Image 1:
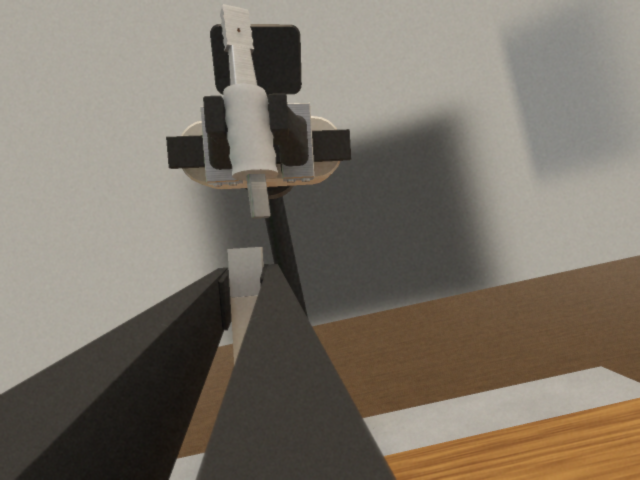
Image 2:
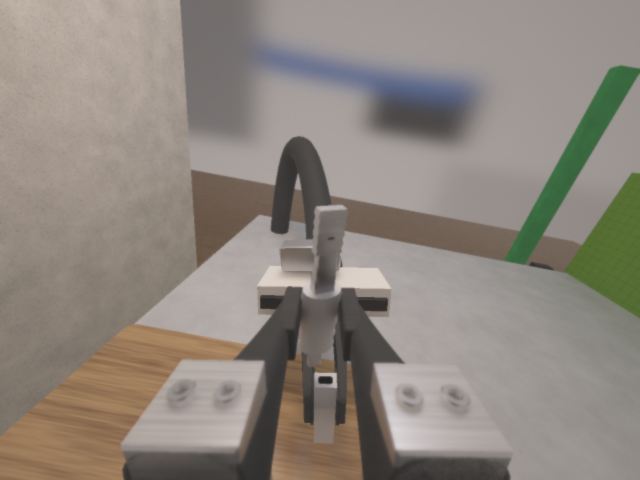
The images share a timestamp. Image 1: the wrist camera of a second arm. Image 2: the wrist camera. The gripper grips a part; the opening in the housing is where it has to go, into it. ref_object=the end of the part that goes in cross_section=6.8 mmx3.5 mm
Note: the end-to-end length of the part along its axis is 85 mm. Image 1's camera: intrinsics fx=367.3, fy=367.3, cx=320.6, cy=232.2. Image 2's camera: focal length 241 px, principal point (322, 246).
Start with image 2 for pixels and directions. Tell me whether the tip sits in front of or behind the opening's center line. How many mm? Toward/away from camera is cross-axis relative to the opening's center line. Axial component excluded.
1.3 mm behind

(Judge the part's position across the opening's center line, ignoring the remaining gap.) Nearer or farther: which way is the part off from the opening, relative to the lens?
Farther

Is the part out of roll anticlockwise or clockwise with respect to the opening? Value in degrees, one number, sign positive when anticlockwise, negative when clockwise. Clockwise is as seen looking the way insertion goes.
+23

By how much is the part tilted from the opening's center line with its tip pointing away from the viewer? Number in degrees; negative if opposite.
+5

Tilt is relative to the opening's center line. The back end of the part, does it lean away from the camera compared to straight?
No

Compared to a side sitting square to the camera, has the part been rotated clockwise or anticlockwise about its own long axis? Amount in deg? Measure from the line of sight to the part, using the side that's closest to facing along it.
27° anticlockwise

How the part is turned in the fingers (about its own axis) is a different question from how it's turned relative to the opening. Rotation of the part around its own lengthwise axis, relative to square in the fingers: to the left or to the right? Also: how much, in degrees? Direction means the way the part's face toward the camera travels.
23° right

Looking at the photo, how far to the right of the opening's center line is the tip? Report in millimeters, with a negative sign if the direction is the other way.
-6.5

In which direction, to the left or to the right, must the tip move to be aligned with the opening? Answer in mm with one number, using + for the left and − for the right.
-6.5
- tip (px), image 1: (261, 217)
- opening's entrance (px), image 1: (245, 248)
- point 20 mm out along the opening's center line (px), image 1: (242, 194)
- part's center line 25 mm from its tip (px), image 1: (252, 153)
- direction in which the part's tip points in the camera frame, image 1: [0.15, 0.98, -0.13]
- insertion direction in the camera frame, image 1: [0.07, 1.00, -0.05]
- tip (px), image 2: (313, 363)
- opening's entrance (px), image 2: (325, 380)
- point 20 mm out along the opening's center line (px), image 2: (326, 352)
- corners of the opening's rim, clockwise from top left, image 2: (318, 376), (332, 376), (332, 383), (318, 383)
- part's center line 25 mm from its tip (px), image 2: (317, 329)
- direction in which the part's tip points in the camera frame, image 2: [-0.09, 0.86, 0.50]
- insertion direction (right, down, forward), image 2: [-0.02, 0.91, 0.42]
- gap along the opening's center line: 11.0 mm
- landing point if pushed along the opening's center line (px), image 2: (313, 377)
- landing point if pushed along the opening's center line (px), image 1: (262, 246)
